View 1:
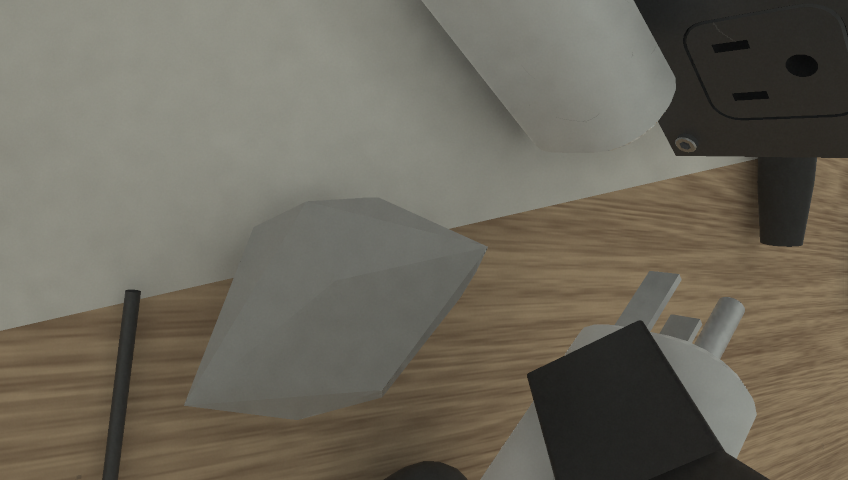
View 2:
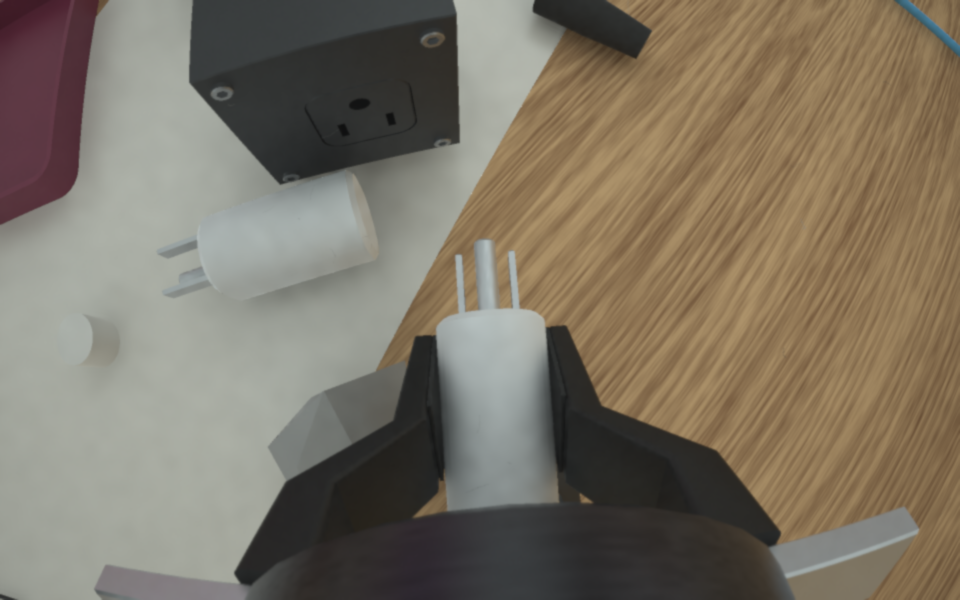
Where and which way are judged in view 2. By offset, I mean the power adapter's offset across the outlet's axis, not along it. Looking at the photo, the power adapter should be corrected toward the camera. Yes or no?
Yes

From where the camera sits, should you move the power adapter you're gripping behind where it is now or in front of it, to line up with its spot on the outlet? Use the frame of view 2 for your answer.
In front

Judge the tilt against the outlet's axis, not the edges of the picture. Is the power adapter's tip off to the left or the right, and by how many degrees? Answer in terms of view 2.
The right, 9°

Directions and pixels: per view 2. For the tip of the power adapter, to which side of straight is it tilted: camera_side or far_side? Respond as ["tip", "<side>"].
["tip", "far_side"]

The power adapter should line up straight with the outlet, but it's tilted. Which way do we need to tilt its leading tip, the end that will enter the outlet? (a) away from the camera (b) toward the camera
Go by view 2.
b

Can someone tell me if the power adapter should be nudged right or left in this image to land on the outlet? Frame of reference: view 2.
It should be nudged left.

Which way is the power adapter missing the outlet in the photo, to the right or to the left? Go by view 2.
It's missing it to the right.

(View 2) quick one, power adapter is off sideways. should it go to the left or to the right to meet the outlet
to the left
